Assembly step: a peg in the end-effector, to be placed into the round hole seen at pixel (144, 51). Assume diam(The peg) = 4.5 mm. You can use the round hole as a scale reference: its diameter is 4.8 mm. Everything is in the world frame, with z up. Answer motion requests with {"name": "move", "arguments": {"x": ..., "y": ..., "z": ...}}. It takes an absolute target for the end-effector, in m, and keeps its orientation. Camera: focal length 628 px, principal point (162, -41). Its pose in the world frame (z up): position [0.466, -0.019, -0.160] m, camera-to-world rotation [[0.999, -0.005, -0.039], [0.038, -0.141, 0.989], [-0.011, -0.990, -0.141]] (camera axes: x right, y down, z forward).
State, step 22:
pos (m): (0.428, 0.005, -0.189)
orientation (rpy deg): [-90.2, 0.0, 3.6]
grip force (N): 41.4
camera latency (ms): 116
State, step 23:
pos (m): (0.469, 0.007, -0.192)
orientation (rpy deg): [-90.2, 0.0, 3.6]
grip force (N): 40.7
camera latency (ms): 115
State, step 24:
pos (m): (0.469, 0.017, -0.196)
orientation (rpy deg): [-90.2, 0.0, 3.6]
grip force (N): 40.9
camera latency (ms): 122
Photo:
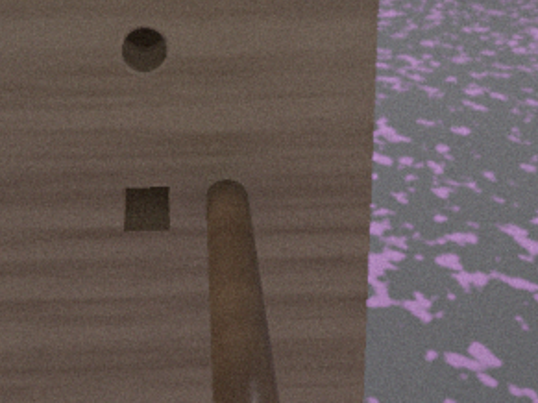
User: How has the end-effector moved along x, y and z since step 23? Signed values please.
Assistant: (0.000, 0.010, -0.004)

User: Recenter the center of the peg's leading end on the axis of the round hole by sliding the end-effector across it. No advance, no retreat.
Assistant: {"name": "move", "arguments": {"x": 0.461, "y": 0.016, "z": -0.180}}
